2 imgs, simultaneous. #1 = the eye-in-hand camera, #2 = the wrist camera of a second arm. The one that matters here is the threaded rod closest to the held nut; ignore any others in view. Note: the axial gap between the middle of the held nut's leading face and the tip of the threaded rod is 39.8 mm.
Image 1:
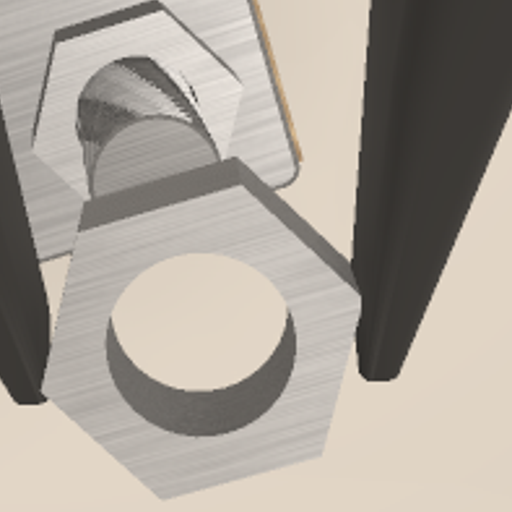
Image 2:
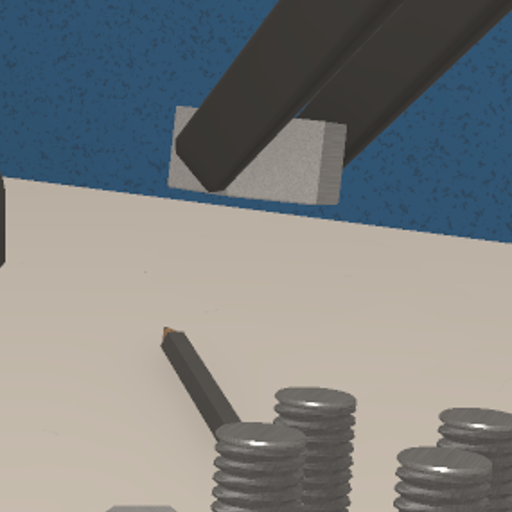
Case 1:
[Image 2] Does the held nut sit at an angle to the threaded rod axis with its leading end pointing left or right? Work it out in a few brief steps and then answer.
Leading end at (253, 195)
10 mm back along its center line: (260, 136)
If it were straight, that would be at (257, 136)
The difference has a component of 2.9 px right
At about 5.97 px/mm, that's 2.9 / 5.97 = 0.5 mm
Its rear end leans asin(0.5 / 10) = 3° that way, so its leading end points left
=> left
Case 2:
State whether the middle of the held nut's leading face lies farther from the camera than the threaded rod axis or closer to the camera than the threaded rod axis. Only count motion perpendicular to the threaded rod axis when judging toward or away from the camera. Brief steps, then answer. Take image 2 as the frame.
Image 2: leading end at (253, 195), threaded rod at (261, 432)
Image 1: leading end at (198, 306), threaded rod at (157, 182)
Let g be the gap along the axis, d the offset away from image 2's camera, and s the offset to the right in image 2
s ≈ -3.7 mm
In image 2 it looks 39.0 mm out along the axis: 0.97 g + 0.22 d = 39.0
In image 1 it looks 0.3 mm across the axis (right is positive): -0.96 d - 0.28 s = 0.3
Solving: g = 40.0 mm, d = 0.8 mm
=> farther
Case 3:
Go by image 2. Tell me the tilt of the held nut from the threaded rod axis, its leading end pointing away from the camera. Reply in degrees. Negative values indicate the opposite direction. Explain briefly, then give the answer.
If it were straight, the held nut would be seen about 85° from end-on
It's seen about 88° from end-on
Its rear end leans 88 - 85 = 3° farther from the camera, so its leading end points closer to the camera
=> -3
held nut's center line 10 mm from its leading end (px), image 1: (200, 334)
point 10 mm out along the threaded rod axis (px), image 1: (163, 201)
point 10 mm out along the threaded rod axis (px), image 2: (264, 373)
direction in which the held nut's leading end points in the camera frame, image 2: [-0.11, 0.99, 0.01]
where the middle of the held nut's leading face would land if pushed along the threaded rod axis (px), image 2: (239, 429)
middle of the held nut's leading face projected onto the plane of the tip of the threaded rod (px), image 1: (169, 212)
